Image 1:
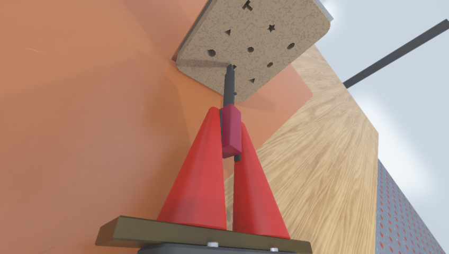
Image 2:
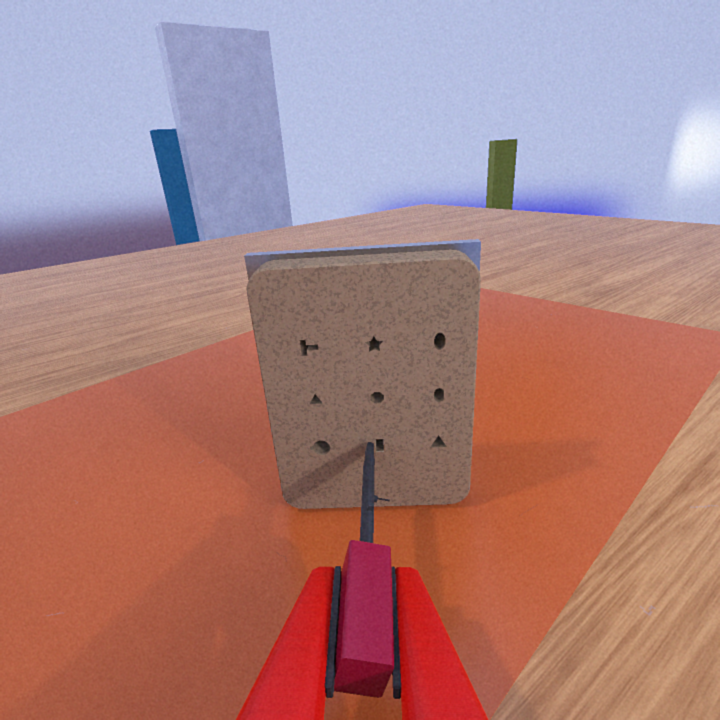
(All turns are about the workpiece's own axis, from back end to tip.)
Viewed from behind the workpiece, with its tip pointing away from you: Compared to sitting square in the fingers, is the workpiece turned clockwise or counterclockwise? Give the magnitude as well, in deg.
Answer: Clockwise, 12°
